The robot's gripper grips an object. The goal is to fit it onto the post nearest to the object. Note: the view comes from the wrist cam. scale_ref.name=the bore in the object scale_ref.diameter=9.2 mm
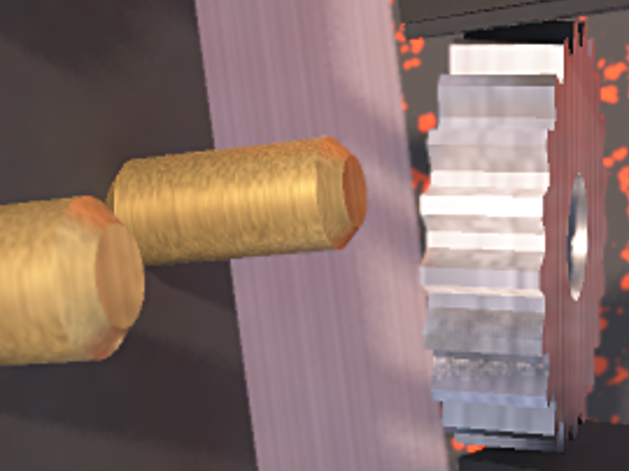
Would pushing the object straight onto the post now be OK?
Not yet. Tilt the object's back end 7 deg up in the image and 2 deg toward the camera, pivoting on its leading end. Shift the object 4.0 mm up in the image and 0.5 mm away from the camera. Then slide it straight on.
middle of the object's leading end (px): (472, 233)
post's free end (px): (355, 190)
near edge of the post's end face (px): (343, 191)
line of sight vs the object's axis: 78 deg
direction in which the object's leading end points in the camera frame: [-0.92, -0.03, 0.39]
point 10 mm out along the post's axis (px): (483, 177)
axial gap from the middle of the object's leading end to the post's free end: 8.9 mm
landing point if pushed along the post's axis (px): (358, 243)
